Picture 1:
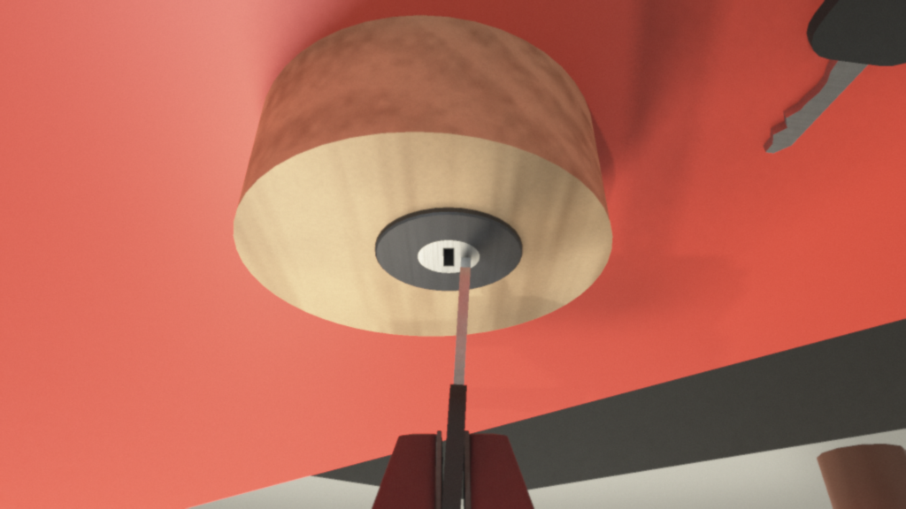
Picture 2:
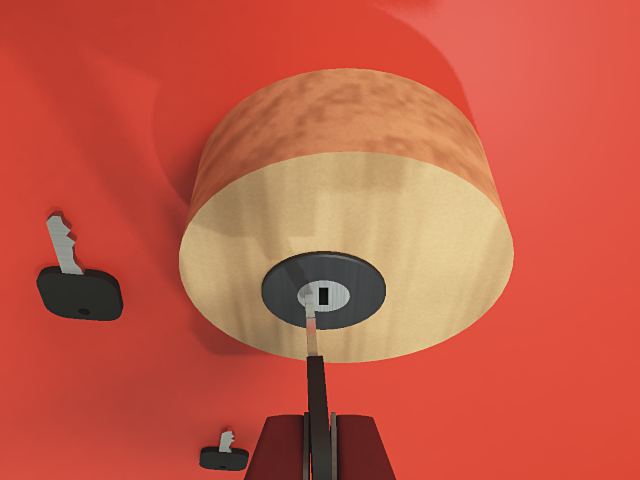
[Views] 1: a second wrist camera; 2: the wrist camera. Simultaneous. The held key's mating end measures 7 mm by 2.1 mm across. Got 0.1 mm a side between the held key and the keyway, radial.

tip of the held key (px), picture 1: (465, 259)
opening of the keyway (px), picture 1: (448, 257)
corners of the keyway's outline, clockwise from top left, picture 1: (442, 247), (454, 247), (454, 266), (443, 266)
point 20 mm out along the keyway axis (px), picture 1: (448, 345)
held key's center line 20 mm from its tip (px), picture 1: (460, 353)
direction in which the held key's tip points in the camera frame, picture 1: [0.06, -0.94, 0.35]
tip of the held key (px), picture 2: (308, 297)
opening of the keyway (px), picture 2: (323, 296)
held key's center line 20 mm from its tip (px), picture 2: (313, 359)
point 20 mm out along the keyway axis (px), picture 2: (324, 368)
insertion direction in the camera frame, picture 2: [0.00, -0.74, 0.67]
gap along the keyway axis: 0.4 mm
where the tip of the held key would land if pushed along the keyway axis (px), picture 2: (309, 296)
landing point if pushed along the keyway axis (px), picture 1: (465, 257)

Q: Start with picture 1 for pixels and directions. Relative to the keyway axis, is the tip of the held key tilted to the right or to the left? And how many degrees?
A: 4 deg right

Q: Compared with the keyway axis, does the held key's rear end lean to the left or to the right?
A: left

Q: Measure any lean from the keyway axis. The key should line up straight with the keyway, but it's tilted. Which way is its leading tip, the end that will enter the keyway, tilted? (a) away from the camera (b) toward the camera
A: b

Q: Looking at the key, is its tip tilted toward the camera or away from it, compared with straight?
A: toward
